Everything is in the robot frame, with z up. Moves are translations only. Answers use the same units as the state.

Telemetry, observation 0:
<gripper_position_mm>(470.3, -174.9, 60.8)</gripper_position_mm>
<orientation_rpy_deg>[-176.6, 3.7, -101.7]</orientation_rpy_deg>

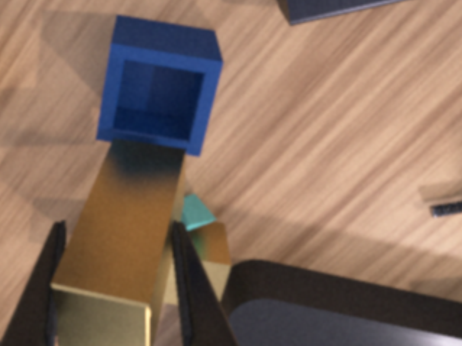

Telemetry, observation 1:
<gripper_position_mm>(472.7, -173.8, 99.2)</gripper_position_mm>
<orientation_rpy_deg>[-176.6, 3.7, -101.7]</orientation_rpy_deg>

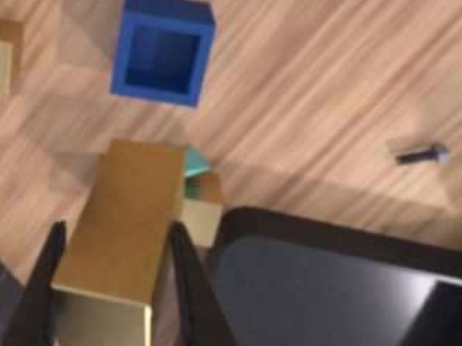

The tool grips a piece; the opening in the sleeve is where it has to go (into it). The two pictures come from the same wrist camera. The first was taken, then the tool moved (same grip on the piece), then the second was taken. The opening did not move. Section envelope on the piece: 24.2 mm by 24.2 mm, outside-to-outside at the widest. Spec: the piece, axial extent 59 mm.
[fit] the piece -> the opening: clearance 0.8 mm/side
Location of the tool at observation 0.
(470.3, -174.9, 60.8)
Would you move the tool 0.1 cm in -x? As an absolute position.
(471.7, -173.8, 99.2)
